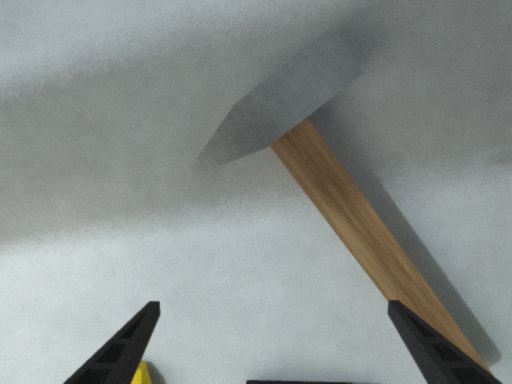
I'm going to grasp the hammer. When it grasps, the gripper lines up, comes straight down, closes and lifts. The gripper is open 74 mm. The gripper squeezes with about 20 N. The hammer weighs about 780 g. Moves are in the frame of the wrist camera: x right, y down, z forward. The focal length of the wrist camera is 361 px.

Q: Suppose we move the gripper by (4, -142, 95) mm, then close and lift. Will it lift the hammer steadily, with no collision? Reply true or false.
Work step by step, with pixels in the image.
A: Open fingertips: (209, 14) and (334, 13)
Their height above the table: 9 mm
Way in: clear.
Between the pads: nothing. They close 8 mm to the side of it.
Answer: false
